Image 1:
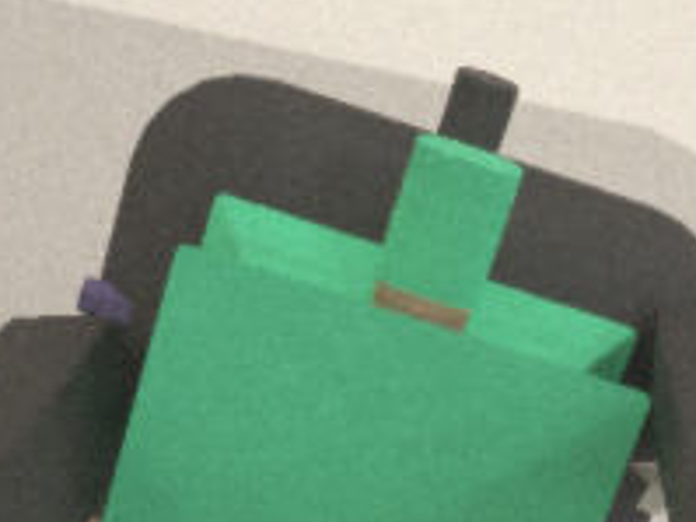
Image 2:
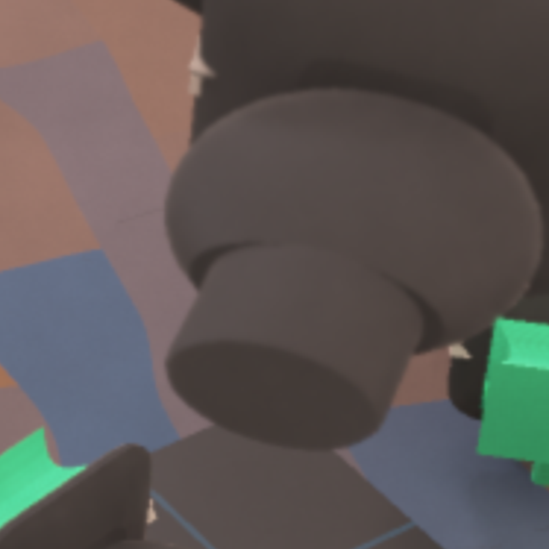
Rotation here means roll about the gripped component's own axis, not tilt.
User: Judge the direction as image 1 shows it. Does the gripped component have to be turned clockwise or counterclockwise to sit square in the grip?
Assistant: Counterclockwise
